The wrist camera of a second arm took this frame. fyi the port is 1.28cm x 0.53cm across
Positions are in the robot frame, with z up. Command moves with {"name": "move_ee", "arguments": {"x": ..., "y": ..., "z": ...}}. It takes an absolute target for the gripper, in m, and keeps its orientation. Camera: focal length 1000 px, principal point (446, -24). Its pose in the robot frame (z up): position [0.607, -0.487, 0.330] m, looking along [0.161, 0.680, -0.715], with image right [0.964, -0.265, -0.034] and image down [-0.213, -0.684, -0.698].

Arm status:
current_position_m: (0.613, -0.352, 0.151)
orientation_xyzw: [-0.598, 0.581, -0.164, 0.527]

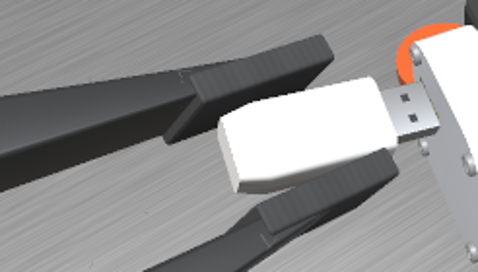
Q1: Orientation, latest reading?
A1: [-0.598, 0.581, -0.164, 0.527]

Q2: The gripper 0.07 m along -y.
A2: {"name": "move_ee", "arguments": {"x": 0.613, "y": -0.422, "z": 0.151}}
